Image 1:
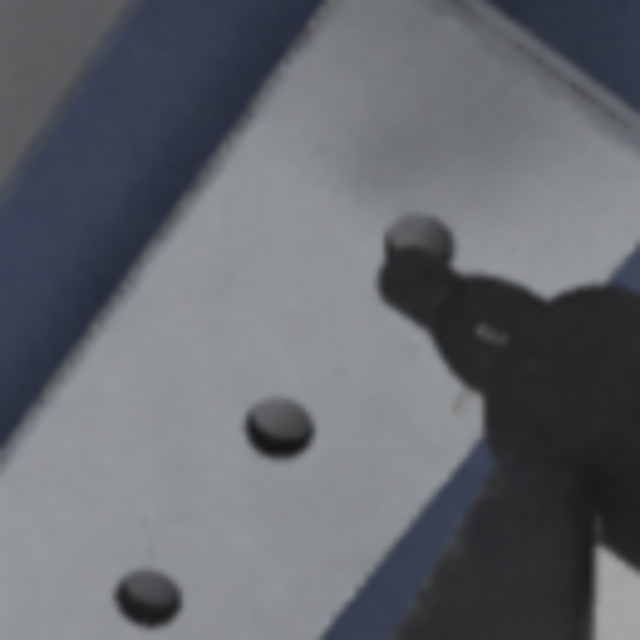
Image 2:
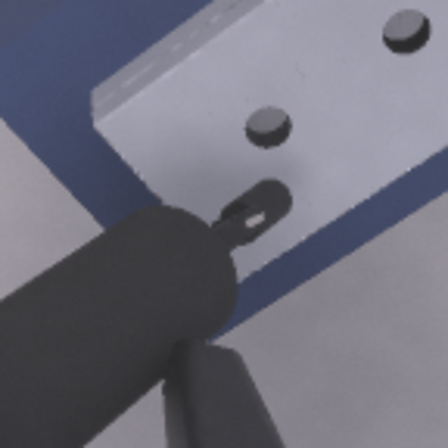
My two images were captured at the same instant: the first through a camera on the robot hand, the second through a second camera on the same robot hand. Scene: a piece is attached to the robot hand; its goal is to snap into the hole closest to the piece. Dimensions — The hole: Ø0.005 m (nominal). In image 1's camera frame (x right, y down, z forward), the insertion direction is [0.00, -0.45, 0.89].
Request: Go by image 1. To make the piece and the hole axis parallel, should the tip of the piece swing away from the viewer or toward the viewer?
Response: toward
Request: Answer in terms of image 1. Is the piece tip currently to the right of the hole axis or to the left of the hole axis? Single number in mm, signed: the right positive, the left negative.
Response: 0
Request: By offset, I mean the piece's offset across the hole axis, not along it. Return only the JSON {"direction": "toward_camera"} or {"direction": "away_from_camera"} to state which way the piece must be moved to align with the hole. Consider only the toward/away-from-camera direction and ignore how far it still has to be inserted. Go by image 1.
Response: {"direction": "away_from_camera"}
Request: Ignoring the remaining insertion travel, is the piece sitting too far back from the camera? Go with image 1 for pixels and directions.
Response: No.
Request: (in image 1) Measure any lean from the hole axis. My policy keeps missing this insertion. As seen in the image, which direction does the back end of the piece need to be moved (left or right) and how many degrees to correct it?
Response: Left, 32 degrees
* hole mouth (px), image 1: (419, 247)
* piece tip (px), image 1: (405, 277)
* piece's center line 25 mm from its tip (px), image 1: (609, 410)
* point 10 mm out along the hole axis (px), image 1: (407, 302)
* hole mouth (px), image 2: (268, 127)
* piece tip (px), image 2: (273, 198)
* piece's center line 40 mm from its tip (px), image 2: (67, 353)
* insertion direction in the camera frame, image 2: [-0.02, -0.58, 0.81]
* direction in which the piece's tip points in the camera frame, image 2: [0.50, -0.39, 0.77]
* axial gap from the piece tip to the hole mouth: 11 mm
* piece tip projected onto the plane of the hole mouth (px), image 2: (261, 145)
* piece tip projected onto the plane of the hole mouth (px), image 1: (418, 216)
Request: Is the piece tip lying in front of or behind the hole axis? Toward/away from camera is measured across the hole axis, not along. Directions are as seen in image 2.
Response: behind
